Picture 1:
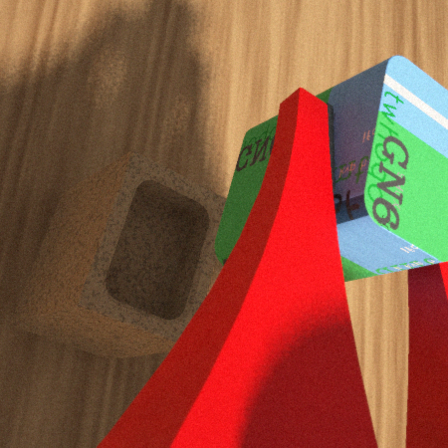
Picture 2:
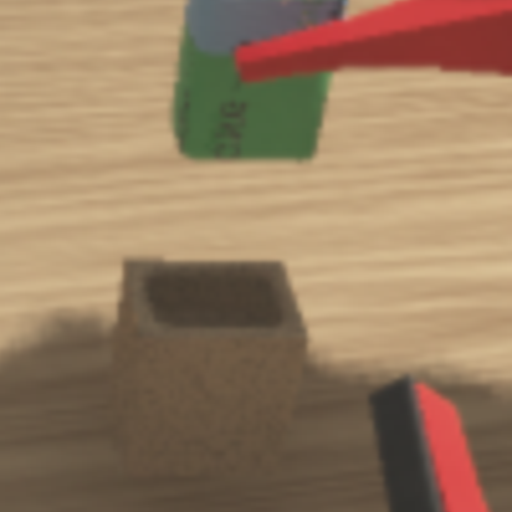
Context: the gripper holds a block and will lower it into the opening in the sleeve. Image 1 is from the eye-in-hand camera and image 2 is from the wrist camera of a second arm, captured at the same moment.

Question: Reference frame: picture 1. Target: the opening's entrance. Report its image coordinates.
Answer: [163, 248]

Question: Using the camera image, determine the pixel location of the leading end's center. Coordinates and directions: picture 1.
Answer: [271, 209]

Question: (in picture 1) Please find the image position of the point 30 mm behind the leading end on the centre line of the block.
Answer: [377, 171]

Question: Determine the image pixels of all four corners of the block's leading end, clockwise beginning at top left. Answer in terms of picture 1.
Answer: [248, 120], [323, 166], [295, 299], [209, 260]

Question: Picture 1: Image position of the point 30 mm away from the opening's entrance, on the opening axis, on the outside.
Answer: [230, 223]

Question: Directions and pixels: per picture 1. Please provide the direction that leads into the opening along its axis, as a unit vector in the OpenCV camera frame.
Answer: [-0.64, 0.25, 0.73]

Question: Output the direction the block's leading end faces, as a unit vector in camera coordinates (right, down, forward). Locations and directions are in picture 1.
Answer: [-0.64, 0.24, 0.72]

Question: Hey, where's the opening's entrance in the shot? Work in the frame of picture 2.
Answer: [214, 296]

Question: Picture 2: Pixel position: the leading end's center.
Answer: [241, 137]

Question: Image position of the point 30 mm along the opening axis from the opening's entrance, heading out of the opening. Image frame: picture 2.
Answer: [231, 193]

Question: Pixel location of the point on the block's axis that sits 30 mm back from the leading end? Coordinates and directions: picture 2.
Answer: [262, 15]

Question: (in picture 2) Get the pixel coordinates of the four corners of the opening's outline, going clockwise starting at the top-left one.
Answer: [143, 269], [269, 270], [287, 324], [156, 323]

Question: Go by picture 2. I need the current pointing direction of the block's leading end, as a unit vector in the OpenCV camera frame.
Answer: [-0.07, 0.80, 0.60]

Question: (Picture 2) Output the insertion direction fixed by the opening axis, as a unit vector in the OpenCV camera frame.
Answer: [-0.07, 0.79, 0.61]

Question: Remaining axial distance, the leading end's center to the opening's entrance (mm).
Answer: 45.0 mm

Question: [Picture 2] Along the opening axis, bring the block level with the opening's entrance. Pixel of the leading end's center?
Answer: [214, 296]

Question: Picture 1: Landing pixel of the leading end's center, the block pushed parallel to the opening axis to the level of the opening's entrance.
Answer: [162, 248]

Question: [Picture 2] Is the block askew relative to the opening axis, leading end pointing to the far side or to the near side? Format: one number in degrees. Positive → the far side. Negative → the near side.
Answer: 0

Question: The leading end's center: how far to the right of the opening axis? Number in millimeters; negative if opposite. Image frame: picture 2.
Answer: 0.1
